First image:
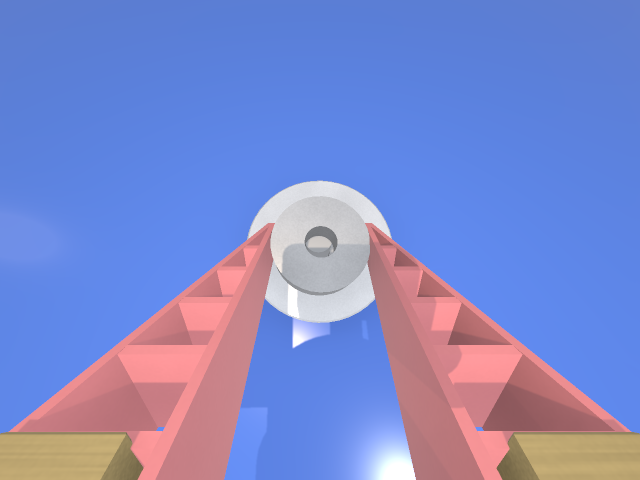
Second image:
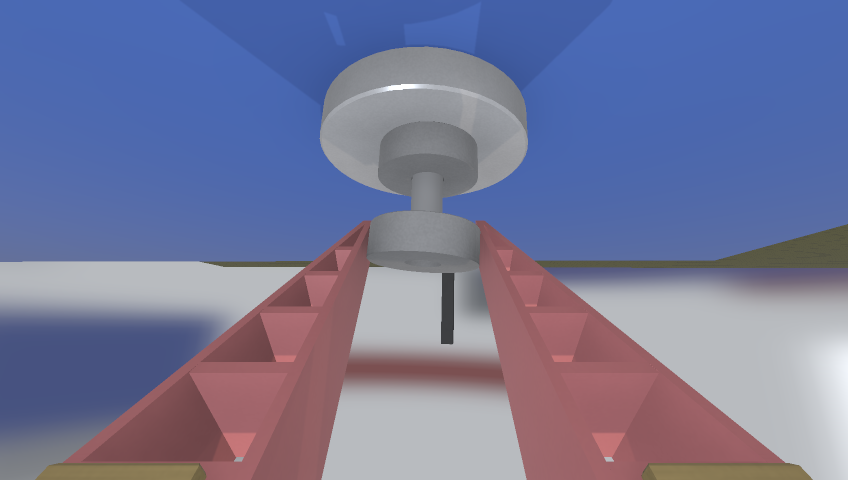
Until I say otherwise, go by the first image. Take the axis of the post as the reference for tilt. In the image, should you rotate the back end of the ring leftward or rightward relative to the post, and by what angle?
Leftward, 2.1°
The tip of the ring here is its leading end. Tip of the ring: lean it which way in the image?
Right
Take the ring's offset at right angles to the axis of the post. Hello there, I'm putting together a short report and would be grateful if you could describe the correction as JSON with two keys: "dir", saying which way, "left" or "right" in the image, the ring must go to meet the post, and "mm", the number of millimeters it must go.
{"dir": "left", "mm": 0.8}
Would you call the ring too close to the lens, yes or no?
Yes
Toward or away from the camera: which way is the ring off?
Toward the camera
